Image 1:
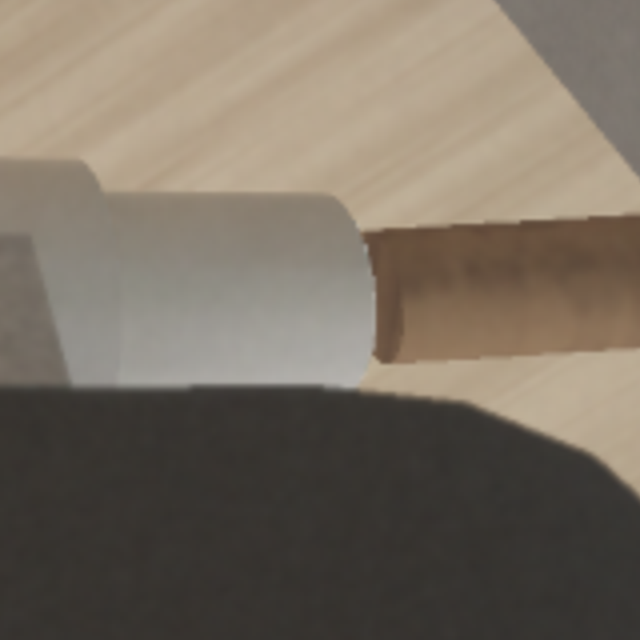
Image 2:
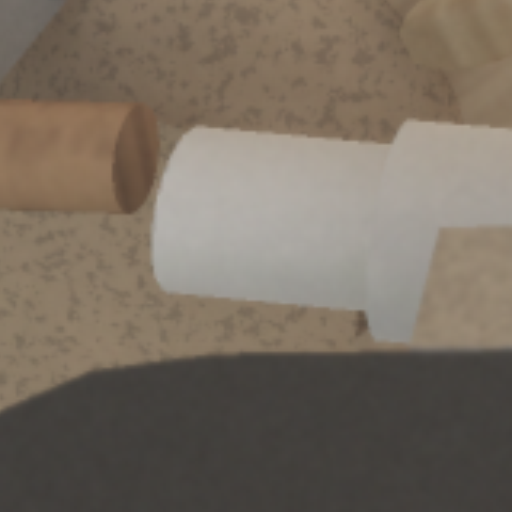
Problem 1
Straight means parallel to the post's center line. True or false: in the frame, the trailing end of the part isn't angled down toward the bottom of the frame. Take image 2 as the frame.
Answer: False

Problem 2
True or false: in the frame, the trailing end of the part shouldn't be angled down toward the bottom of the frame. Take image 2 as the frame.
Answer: True

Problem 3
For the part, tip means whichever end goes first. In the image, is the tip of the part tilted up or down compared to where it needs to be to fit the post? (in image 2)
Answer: up

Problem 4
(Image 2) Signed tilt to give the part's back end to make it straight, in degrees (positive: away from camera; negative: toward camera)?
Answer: -3.0°

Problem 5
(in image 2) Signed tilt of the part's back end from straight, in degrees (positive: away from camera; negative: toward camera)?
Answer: +3.0°

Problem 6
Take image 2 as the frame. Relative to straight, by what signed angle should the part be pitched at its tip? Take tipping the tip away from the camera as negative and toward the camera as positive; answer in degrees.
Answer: -3.0°

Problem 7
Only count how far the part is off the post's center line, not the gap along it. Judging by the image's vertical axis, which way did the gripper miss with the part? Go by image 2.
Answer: Down
